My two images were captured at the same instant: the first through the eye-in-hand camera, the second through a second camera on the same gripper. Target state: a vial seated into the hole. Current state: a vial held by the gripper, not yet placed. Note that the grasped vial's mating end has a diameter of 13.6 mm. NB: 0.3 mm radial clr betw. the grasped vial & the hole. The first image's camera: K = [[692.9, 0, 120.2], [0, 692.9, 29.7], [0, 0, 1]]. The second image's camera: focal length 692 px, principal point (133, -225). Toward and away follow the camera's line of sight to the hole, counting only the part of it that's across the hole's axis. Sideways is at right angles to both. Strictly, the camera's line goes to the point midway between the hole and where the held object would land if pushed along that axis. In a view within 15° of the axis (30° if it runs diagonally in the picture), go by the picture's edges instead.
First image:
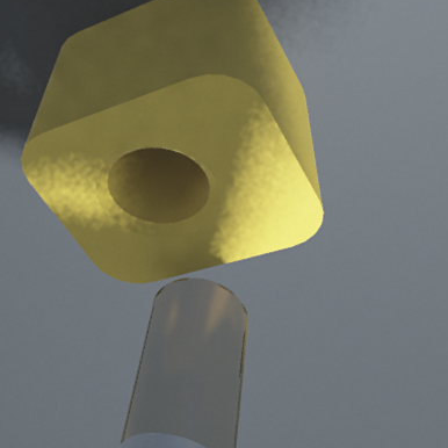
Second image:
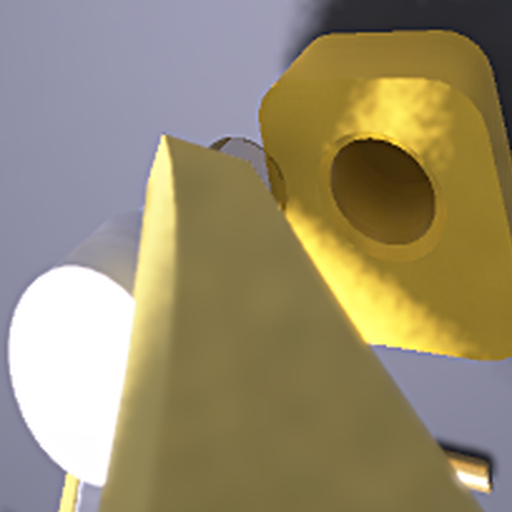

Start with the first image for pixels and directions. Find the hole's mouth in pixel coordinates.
(157, 194)

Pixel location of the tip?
(201, 306)

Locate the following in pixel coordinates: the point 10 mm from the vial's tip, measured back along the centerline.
(190, 370)

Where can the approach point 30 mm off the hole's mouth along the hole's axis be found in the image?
(131, 409)

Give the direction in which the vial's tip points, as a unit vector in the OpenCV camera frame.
[0.23, -0.51, 0.83]

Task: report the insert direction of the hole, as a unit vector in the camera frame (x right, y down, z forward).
[0.13, -0.52, 0.84]

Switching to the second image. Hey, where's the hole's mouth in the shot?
(379, 195)

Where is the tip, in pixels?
(242, 185)

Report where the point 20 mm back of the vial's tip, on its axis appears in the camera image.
(192, 245)

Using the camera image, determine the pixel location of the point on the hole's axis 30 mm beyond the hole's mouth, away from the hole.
(330, 335)

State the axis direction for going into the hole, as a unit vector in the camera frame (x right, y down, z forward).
[0.48, 0.06, 0.88]

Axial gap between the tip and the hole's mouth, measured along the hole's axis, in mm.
4.4 mm

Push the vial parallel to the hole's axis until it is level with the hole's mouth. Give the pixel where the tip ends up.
(252, 171)

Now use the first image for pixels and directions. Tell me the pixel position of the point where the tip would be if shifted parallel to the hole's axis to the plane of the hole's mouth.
(202, 281)

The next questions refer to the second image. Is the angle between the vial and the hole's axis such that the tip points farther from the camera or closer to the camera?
Farther

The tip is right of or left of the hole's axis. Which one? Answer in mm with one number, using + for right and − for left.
-15.9

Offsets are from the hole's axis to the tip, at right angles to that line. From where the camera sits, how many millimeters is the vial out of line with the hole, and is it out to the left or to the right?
15.9 mm, to the left

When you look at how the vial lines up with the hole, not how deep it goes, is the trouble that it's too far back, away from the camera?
Yes

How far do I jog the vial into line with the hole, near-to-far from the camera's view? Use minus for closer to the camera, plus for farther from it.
-9.4 mm

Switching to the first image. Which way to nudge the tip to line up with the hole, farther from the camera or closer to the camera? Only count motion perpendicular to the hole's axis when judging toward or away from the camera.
Closer

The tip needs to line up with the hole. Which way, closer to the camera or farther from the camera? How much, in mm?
17.0 mm closer
